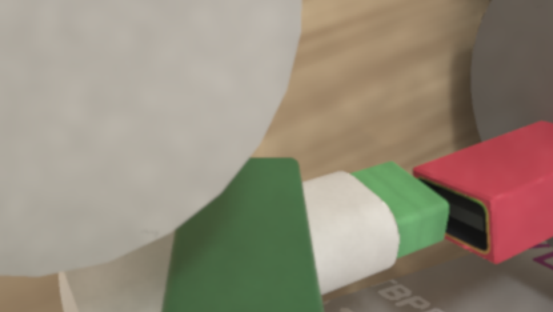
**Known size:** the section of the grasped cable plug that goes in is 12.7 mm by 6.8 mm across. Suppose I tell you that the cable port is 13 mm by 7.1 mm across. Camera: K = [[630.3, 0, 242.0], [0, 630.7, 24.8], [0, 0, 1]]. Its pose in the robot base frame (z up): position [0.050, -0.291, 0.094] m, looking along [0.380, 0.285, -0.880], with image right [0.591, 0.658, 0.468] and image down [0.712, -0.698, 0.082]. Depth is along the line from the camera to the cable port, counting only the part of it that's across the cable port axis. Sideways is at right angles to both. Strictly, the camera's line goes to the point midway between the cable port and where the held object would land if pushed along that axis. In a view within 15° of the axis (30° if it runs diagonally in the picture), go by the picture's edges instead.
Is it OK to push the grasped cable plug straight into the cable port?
Not yet. Roll the grasped cable plug 14° anticlockwise, as seen from its back end. Shift the grasped cable plug 3.6 mm toward the bottom of the picture and 3.0 mm toward the viewer. Then push it straight in.
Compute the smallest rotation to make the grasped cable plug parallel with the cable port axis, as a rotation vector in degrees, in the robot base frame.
[0, 0, 2]
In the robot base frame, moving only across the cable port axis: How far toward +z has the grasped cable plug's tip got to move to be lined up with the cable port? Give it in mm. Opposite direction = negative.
4.5
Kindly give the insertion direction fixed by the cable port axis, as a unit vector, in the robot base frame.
[0.57, 0.82, 0.00]
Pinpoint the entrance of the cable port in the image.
[450, 213]
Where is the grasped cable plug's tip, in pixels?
[415, 198]
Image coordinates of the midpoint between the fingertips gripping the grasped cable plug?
[242, 243]
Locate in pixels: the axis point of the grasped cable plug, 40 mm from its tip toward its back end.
[162, 287]
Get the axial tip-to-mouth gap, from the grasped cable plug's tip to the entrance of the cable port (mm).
2.3 mm
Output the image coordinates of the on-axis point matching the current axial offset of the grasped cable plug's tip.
[439, 218]
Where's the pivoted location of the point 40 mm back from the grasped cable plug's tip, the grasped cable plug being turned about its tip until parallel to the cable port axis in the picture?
[164, 298]
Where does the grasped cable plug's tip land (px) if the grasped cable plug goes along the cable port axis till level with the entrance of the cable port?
[427, 194]
